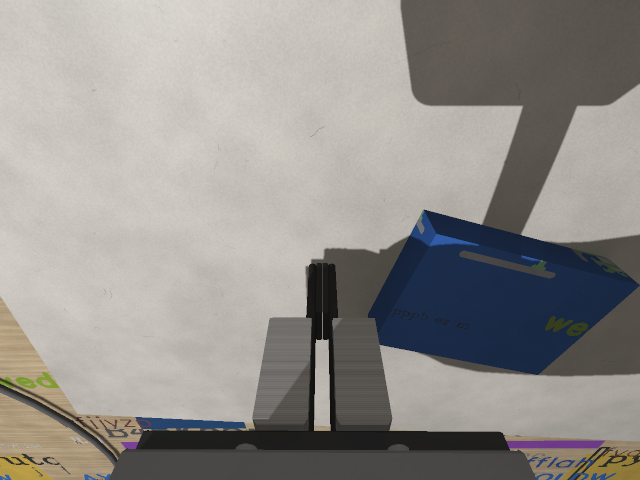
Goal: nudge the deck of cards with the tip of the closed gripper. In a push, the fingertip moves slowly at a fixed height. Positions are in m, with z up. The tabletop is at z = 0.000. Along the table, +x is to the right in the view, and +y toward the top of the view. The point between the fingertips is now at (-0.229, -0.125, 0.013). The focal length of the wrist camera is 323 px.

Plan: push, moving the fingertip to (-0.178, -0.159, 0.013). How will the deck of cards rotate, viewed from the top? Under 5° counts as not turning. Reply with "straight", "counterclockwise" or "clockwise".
counterclockwise

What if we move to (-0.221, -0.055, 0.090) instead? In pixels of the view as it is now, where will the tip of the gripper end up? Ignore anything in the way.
(402, 253)

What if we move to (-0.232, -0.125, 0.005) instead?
(316, 264)
